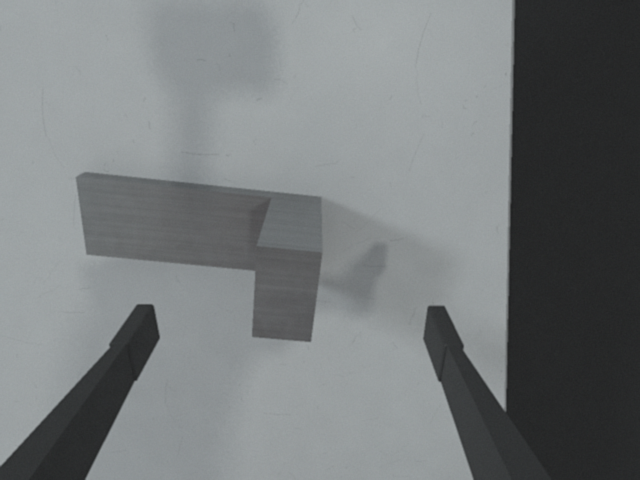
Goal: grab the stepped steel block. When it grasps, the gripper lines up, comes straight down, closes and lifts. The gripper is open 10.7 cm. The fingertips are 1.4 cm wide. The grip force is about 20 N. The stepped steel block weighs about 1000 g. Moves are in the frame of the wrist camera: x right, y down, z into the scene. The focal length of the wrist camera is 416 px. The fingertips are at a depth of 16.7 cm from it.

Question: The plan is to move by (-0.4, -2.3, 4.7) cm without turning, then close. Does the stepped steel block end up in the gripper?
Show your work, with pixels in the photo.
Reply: Open fingertips: (184, 259) and (393, 260)
Their height above the table: 3.2 cm
Way in: clear.
The fingers overlap it by 3.7 cm from their tips.
Width at the pads: 2.8 cm
Once gripped, the pads press on it about 5° from head-on.
Weight: about 1000 g
Center of mass: (248, 245), 2.3 cm horizontally from the middle of where it's gripped
The pads can hold that.
Answer: Yes.
